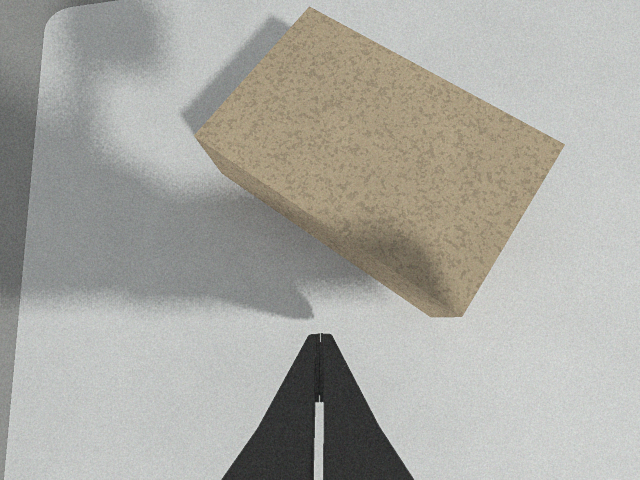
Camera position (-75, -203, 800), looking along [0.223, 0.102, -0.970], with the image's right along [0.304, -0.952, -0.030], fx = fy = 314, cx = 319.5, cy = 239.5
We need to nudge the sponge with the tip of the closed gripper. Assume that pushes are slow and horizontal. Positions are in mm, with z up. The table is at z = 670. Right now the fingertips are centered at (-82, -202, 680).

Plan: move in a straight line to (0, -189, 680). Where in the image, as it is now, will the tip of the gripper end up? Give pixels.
(349, 137)

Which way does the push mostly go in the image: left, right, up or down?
up

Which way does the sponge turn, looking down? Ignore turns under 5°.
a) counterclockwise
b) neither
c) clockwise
c

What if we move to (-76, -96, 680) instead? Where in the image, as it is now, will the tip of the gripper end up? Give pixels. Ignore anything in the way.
(76, 239)

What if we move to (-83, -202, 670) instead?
(320, 339)

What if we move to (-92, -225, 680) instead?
(374, 387)
